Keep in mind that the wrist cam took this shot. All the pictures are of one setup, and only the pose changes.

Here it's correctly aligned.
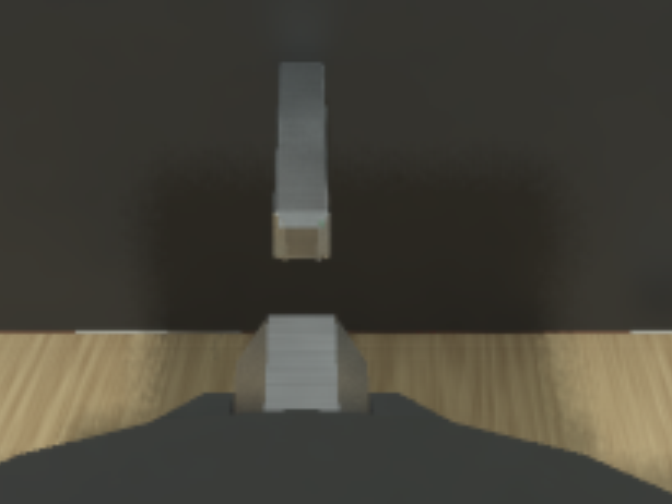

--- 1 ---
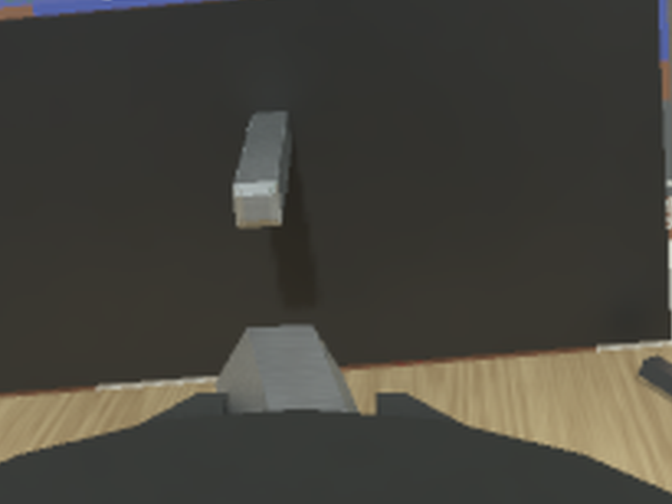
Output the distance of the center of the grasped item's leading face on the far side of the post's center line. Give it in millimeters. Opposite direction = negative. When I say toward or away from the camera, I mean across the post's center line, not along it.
0.9
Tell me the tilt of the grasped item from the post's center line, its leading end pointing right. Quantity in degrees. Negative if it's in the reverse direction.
-8.7
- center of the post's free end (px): (256, 207)

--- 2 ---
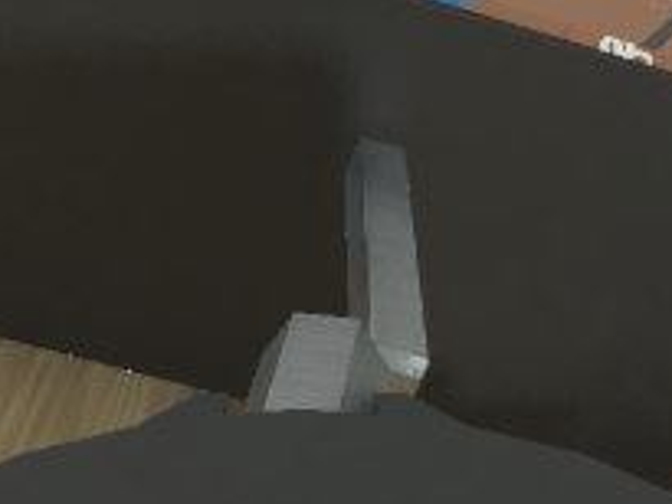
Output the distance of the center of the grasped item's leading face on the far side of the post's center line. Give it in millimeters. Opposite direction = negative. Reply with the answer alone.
-4.2
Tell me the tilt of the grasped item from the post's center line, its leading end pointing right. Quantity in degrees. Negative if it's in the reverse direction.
8.8
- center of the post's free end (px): (390, 385)

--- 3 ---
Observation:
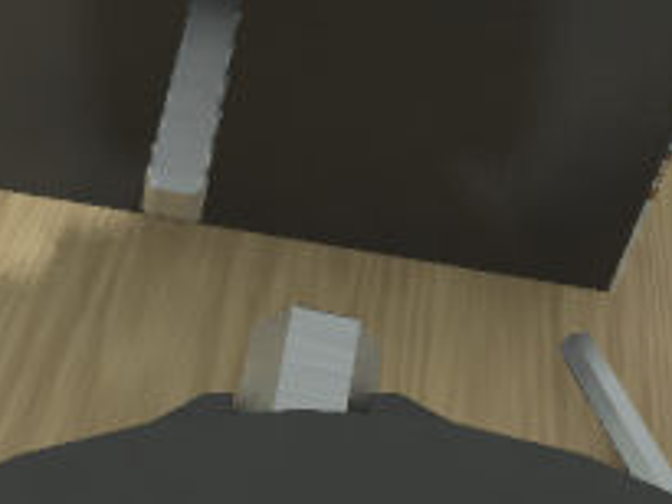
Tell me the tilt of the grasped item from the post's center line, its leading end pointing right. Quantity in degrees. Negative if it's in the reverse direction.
3.3
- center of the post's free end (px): (172, 204)

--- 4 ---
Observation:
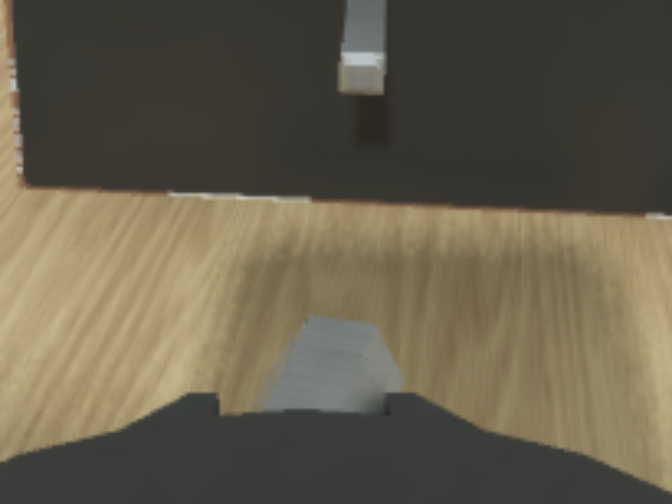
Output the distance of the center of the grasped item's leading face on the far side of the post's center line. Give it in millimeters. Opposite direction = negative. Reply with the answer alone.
4.0
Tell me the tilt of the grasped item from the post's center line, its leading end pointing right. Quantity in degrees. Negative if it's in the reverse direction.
10.2
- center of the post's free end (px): (361, 77)

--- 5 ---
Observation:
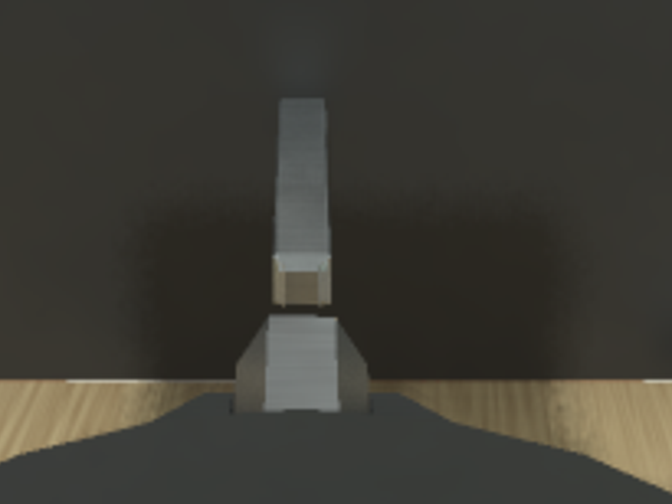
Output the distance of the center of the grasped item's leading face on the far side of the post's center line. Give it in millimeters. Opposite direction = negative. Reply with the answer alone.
0.0
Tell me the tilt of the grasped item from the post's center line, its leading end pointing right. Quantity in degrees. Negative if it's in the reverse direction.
0.1
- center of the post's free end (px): (302, 286)

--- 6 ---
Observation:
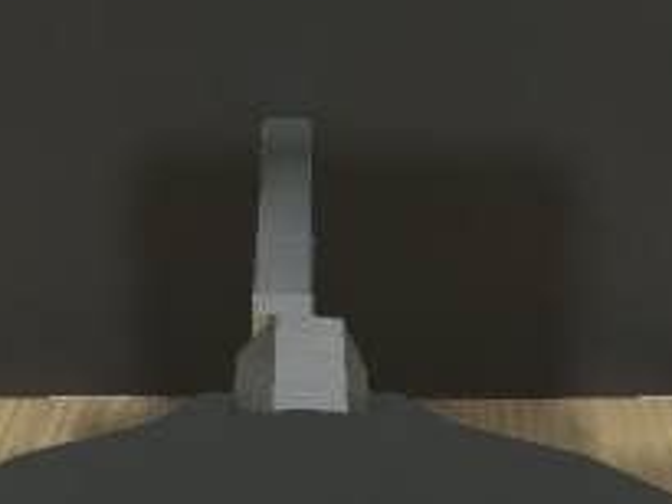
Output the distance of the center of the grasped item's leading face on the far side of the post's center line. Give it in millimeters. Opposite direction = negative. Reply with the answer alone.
-2.1
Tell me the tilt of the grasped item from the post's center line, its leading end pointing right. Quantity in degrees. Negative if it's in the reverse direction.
0.0
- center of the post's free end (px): (282, 328)

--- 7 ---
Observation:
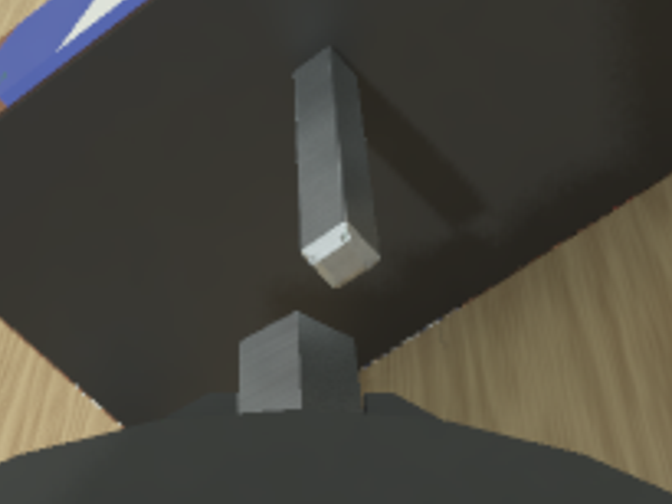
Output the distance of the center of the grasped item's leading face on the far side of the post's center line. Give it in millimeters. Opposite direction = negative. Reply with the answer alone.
2.9
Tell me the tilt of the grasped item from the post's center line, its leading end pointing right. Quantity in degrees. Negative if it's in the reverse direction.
-0.7
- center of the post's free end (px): (341, 263)
